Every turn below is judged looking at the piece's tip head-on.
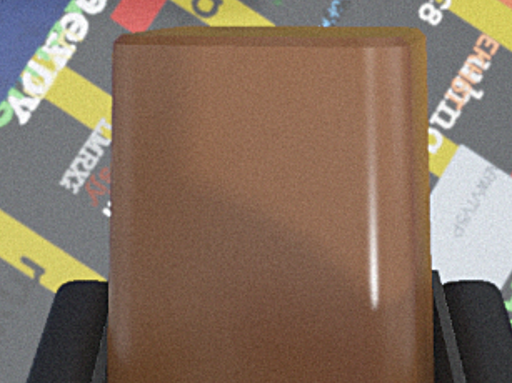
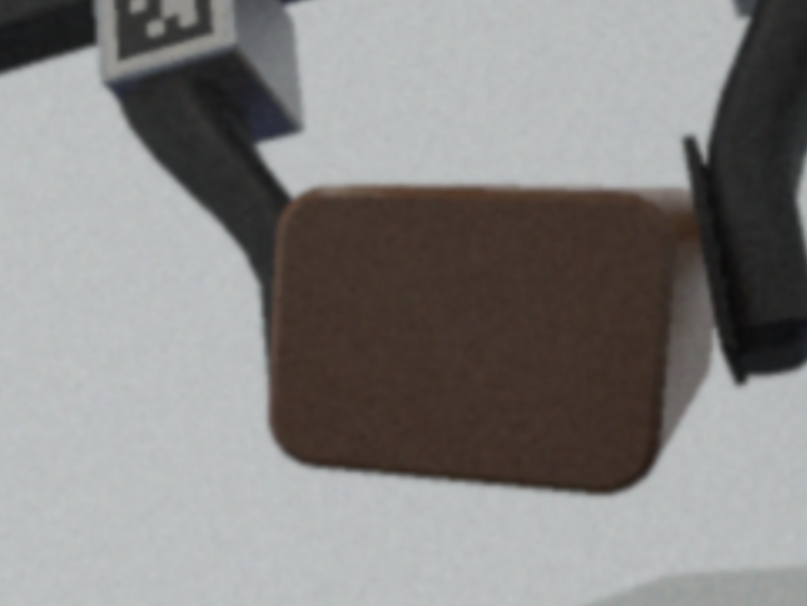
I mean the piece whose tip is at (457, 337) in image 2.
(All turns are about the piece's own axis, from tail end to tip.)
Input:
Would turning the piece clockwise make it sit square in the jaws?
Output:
no
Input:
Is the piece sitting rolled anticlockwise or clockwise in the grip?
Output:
clockwise
